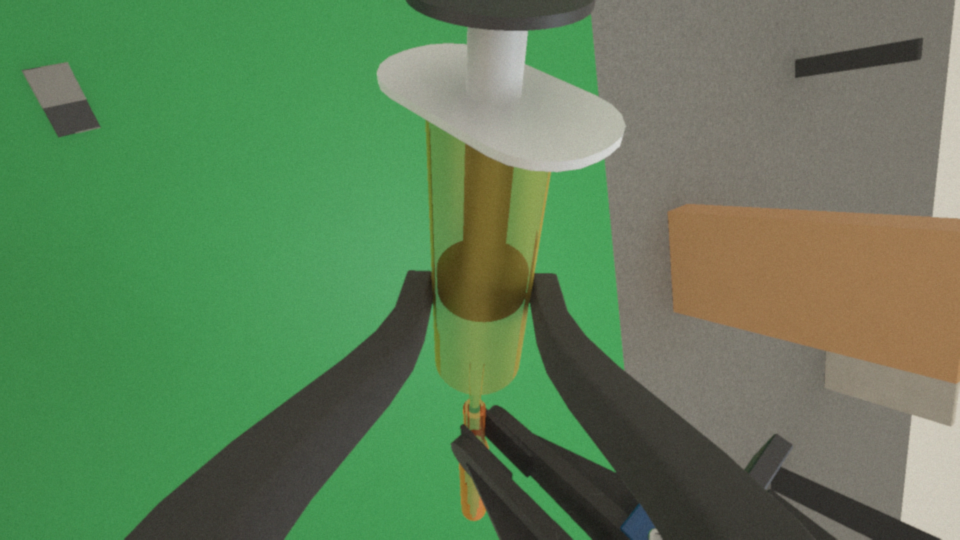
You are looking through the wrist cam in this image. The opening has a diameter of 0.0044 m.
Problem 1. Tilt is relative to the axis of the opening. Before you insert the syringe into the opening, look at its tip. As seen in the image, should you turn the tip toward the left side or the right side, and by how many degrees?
The right side, 2 degrees

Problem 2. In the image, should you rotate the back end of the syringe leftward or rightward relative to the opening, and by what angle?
Leftward, 2°

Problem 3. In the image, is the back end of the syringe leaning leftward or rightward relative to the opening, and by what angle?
Rightward, 2°

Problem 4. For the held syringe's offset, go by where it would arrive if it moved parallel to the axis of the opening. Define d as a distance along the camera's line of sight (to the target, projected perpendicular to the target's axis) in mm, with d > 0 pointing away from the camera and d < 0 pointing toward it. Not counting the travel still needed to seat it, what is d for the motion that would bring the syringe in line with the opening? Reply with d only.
5

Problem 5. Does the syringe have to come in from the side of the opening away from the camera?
No

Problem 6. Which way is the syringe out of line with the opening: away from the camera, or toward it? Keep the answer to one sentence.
It is out of line toward the camera.

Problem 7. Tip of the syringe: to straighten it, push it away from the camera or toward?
Away

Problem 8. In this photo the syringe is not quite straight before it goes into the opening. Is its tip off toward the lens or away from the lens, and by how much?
Toward the lens, 4°
